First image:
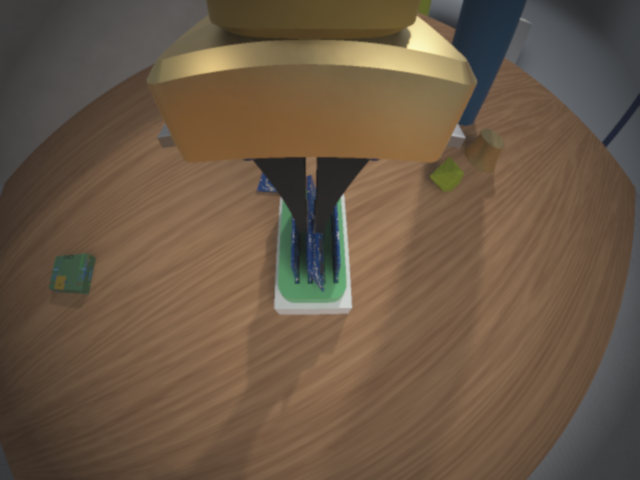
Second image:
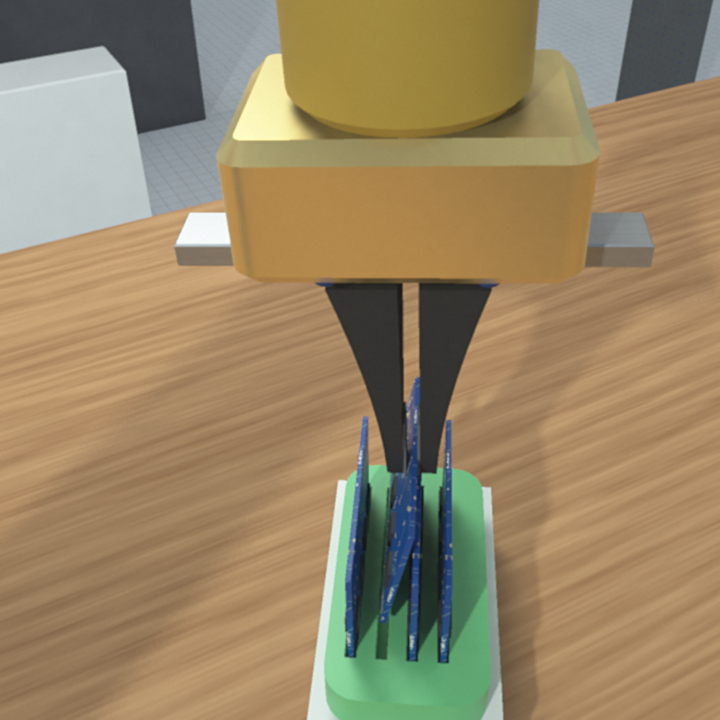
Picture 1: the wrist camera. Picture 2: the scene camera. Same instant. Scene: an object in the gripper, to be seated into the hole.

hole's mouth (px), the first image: (322, 239)
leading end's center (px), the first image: (322, 247)
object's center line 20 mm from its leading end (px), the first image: (316, 232)
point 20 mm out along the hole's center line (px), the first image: (322, 225)
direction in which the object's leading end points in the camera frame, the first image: [0.19, 0.44, 0.88]
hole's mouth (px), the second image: (387, 565)
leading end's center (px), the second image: (388, 535)
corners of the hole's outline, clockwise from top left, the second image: (387, 488), (397, 488), (386, 659), (375, 658)
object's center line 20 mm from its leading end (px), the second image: (402, 491)
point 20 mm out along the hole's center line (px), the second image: (387, 520)
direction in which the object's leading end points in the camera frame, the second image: [-0.17, 0.75, 0.64]
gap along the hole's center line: 4.6 mm
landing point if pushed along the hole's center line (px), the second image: (388, 545)
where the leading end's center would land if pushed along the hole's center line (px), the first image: (322, 249)
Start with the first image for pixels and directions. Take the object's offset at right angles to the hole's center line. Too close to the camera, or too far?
Too close.
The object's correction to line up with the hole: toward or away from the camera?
Away
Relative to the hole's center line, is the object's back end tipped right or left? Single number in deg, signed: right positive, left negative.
-11
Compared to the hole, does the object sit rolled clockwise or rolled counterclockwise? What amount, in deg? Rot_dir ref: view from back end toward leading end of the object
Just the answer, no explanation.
0 deg
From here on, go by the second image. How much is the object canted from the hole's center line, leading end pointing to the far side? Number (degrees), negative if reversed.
1
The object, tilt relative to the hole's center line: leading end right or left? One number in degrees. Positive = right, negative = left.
-11
